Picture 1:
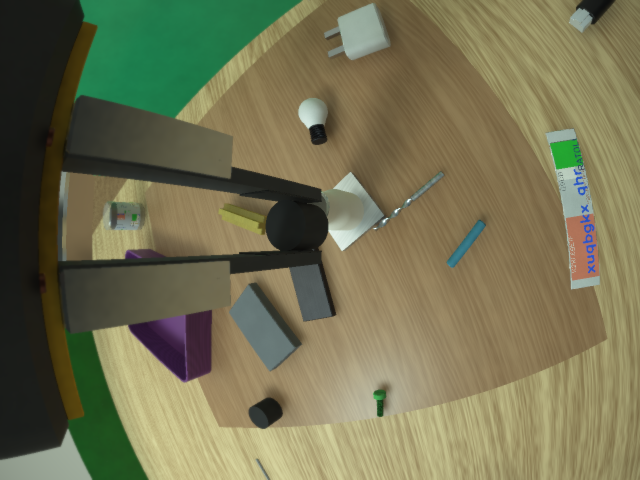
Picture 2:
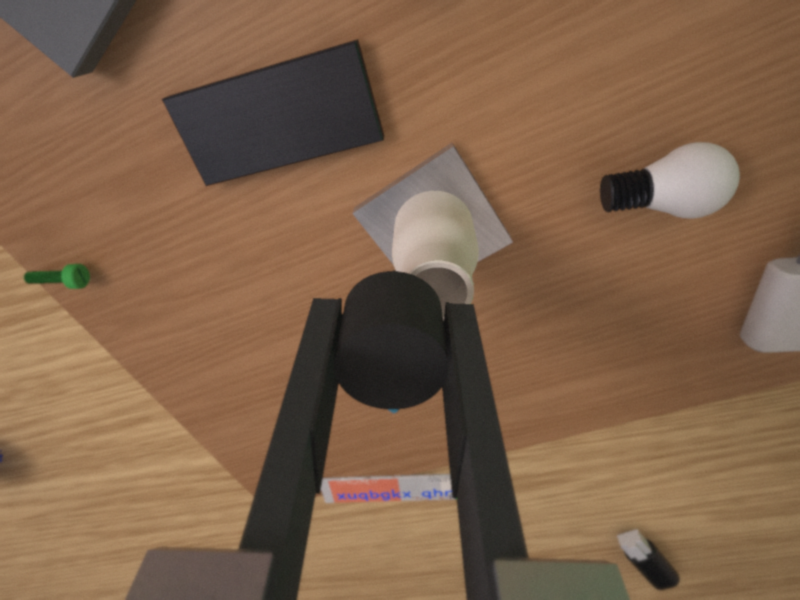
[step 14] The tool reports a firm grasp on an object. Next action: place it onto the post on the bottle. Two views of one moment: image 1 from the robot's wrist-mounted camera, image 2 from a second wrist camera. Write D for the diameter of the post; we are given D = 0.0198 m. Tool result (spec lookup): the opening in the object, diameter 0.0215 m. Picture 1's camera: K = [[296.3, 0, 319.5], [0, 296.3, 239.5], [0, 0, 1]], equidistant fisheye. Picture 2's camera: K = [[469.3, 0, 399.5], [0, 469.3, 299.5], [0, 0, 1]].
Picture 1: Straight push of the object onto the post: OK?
Not yet. Move the object 11.3 mm up in the image and 2.6 mm away from the camera. Then push it straight on.

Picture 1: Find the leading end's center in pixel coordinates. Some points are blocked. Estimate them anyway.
x=309, y=227

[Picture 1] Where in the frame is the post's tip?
x=314, y=207

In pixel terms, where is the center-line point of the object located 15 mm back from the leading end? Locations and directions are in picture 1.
x=292, y=225

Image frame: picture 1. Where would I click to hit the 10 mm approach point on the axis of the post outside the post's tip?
x=304, y=206

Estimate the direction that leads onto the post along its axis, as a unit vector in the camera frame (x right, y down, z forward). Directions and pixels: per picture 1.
[0.53, -0.02, 0.85]

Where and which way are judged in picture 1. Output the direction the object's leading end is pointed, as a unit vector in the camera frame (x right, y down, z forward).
[0.53, 0.01, 0.85]

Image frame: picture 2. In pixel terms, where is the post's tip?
x=437, y=293

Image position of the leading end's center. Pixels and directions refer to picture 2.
x=392, y=312

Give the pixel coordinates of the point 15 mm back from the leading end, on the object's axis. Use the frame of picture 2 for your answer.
x=391, y=350

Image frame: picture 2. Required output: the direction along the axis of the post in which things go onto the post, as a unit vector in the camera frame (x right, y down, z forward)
[0.03, -0.56, 0.83]

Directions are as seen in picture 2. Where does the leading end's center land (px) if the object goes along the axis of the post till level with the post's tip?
x=394, y=295

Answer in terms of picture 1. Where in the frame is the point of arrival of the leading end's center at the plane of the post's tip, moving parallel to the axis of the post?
x=316, y=227
